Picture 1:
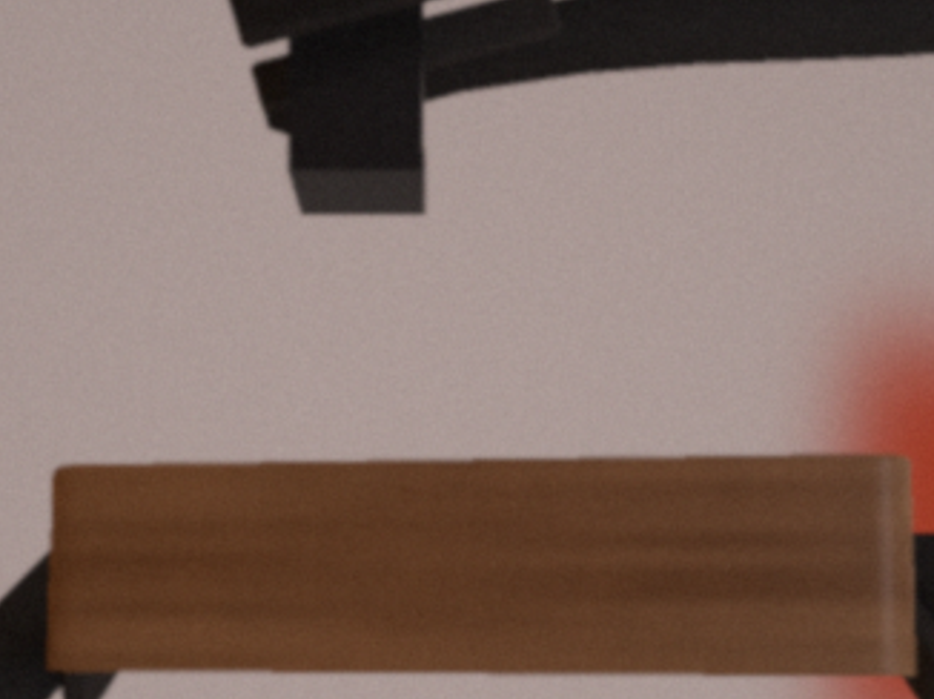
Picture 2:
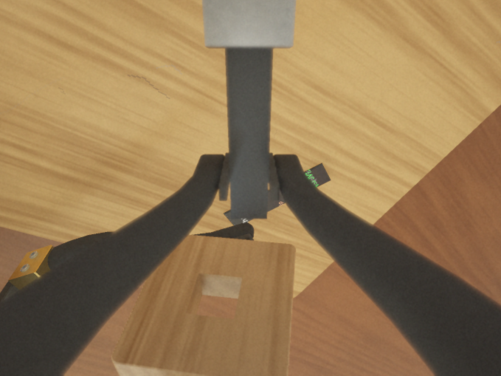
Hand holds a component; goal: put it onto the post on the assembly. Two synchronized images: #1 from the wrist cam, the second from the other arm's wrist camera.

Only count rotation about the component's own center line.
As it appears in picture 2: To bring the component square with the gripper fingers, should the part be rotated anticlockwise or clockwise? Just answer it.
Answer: Anticlockwise

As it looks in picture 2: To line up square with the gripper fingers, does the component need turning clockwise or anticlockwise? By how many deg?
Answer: 6° anticlockwise

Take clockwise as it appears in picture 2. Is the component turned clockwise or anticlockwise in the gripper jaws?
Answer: Clockwise
